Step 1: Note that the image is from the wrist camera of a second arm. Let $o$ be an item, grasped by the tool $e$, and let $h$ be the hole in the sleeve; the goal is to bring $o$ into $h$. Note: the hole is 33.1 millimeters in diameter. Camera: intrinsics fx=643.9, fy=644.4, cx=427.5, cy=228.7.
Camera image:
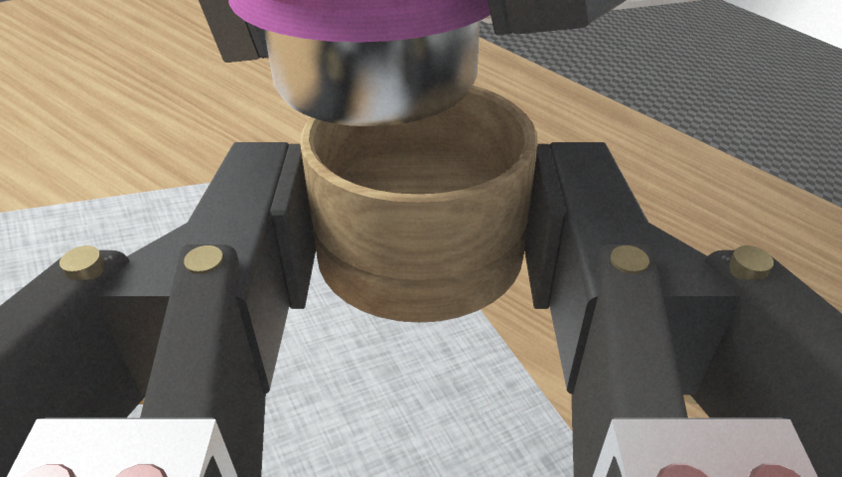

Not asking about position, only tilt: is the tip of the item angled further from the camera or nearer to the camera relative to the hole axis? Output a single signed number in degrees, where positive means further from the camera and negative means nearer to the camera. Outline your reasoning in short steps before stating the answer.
If it were straight, the item would be seen about 64° from end-on
It's seen about 65° from end-on
Its tail end leans 65 - 64 = 1° further from the camera, so its tip points nearer to the camera
So: -1
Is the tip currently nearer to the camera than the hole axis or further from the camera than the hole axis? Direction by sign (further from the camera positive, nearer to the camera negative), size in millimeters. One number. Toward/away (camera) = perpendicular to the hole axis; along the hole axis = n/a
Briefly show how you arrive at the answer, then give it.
Tip at [376, 78], hole at [419, 130]
Gap along the axis ≈ 7.7 mm
Pushed straight in, it lands at [378, 122]
Its miss has a component of 8.5 px further from the camera
Scale that way ≈ 3.18 px/mm
Offset = 8.5 / 3.18 = 2.7 mm
So: 2.7
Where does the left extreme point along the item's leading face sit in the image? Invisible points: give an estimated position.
[280, 81]
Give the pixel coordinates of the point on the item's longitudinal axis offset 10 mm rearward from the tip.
[372, 13]
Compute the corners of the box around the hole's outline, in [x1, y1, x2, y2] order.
[313, 83, 525, 190]
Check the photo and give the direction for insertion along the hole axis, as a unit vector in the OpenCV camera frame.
[0.00, 0.78, 0.63]
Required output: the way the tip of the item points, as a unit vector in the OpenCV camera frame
[0.01, 0.78, 0.63]
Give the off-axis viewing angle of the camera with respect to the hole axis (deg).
60°
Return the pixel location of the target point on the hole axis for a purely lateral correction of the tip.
[418, 85]
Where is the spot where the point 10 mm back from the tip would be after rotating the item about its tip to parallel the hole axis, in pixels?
[372, 13]
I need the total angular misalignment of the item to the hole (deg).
0°
